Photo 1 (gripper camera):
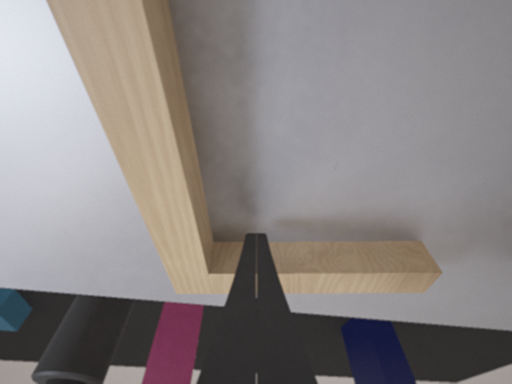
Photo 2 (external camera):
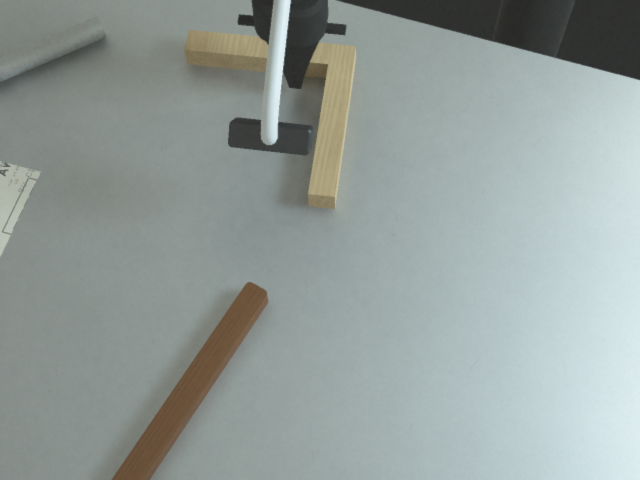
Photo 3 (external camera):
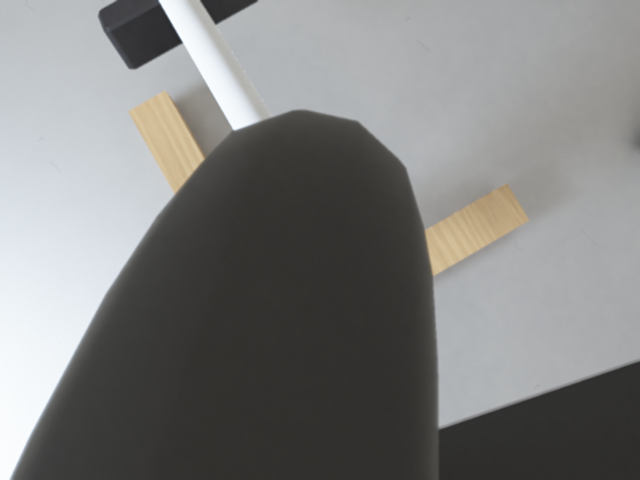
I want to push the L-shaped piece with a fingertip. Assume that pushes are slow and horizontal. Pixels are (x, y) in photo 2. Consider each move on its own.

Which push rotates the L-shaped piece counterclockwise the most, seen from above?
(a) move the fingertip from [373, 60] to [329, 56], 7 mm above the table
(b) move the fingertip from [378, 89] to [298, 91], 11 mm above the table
(a)
